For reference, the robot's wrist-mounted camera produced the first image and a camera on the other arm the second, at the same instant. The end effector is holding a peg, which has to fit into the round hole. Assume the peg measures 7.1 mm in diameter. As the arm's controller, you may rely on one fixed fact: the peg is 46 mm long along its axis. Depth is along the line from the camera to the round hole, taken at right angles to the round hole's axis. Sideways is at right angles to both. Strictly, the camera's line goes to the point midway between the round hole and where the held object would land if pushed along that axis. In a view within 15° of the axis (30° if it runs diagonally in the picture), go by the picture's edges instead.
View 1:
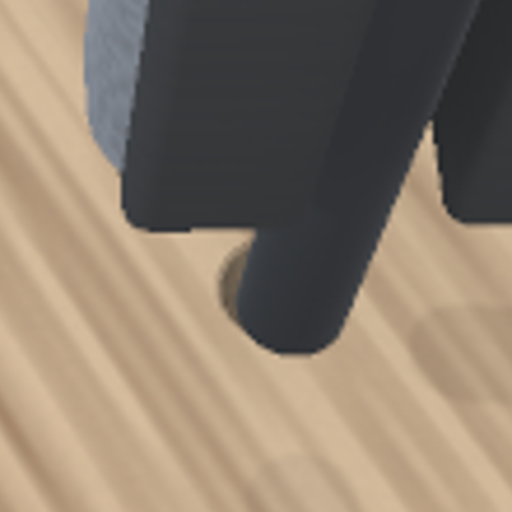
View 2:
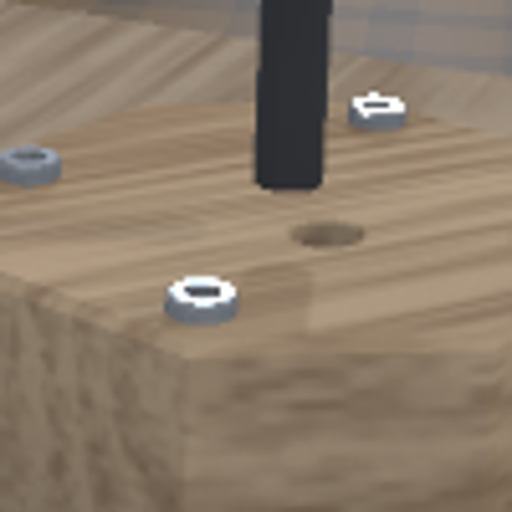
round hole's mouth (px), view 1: (277, 289)
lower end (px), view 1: (291, 306)
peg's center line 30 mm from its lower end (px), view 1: (385, 38)
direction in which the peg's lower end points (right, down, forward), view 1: [-0.01, 0.44, 0.90]
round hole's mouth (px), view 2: (325, 232)
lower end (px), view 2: (288, 180)
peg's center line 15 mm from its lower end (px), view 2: (294, 39)
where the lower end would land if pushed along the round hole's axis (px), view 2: (286, 230)
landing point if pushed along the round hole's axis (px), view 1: (278, 343)

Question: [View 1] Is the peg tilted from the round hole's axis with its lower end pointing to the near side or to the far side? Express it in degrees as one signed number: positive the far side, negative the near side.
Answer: 0

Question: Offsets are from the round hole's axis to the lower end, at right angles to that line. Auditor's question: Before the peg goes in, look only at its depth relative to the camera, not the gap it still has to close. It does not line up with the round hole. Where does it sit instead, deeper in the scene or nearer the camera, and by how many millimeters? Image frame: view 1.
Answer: Nearer the camera, 4 mm

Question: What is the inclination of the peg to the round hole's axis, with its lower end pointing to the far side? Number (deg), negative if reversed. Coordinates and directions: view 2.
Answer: 0
